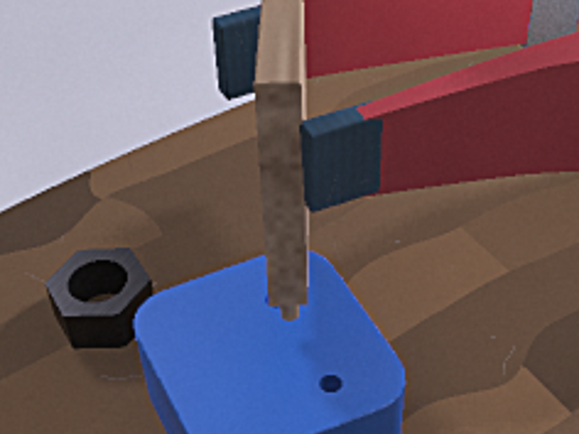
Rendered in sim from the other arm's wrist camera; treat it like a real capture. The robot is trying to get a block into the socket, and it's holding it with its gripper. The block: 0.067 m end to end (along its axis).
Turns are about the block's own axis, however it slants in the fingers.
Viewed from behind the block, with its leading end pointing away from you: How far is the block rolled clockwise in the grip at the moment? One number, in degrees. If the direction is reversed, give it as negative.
26
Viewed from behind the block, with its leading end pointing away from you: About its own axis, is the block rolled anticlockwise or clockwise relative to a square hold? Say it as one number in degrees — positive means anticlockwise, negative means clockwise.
-26
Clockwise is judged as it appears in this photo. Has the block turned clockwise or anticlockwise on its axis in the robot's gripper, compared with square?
Clockwise
